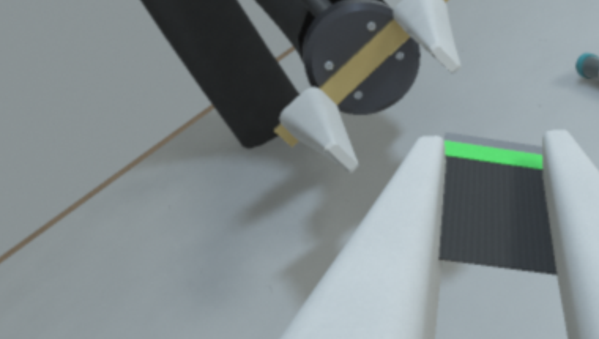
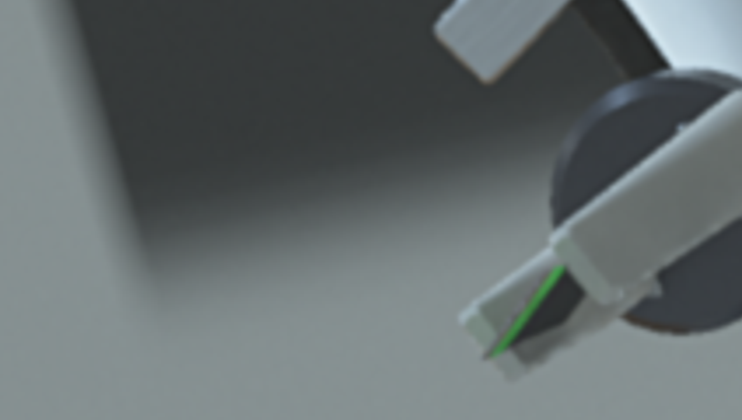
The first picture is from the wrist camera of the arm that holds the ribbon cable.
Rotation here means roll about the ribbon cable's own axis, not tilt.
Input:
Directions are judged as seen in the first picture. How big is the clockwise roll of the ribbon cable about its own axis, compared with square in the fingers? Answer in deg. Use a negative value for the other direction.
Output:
12
